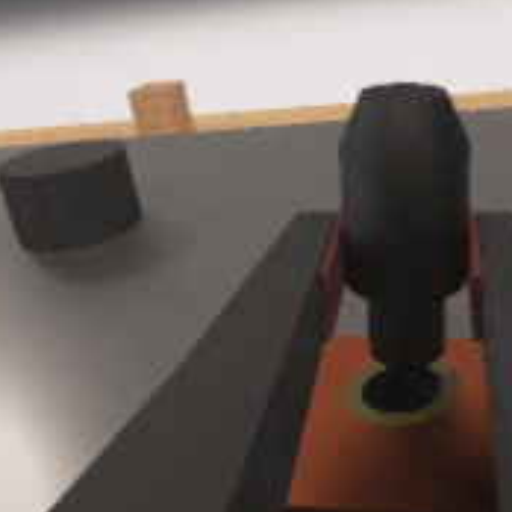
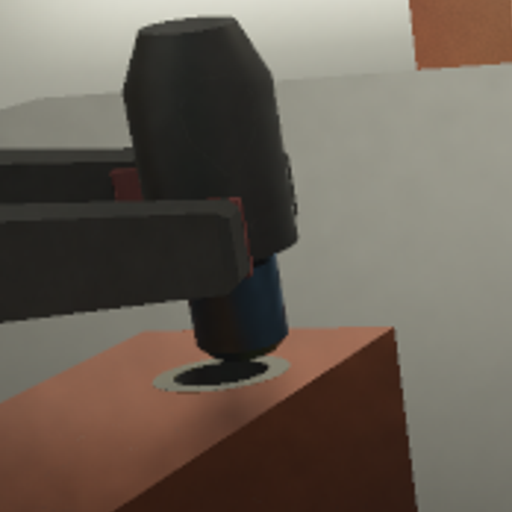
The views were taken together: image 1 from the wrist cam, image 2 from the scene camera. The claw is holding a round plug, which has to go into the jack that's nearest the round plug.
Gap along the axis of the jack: 3.1 mm
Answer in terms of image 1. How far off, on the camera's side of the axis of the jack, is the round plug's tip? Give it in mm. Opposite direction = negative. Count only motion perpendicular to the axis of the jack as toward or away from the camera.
-3.8
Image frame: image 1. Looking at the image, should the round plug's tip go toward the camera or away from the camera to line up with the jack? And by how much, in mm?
Toward, 3.8 mm
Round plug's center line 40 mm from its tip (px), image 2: (189, 39)
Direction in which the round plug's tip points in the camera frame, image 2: [0.09, 0.91, 0.41]
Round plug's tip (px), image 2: (245, 350)
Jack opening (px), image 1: (402, 388)
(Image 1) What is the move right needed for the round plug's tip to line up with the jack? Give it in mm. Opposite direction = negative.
-1.5
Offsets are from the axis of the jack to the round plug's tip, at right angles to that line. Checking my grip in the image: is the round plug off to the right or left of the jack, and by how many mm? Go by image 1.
Right, 1.5 mm
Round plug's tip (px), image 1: (407, 356)
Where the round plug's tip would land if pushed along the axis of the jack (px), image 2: (248, 373)
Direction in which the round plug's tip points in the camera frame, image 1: [0.00, 0.93, 0.38]
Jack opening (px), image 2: (221, 373)
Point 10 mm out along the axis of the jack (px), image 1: (394, 332)
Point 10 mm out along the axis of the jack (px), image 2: (210, 299)
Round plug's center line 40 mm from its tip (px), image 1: (403, 104)
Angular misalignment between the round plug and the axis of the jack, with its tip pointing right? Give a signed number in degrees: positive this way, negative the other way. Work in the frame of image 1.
-5
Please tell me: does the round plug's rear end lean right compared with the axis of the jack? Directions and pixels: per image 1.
Yes
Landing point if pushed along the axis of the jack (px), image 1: (409, 373)
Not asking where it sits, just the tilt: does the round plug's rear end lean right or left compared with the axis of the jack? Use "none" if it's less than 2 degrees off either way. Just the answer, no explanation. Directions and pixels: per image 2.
none
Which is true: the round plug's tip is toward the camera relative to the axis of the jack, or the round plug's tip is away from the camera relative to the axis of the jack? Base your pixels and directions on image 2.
Toward
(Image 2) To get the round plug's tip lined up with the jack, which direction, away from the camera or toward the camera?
Away
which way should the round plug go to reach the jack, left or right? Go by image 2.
left
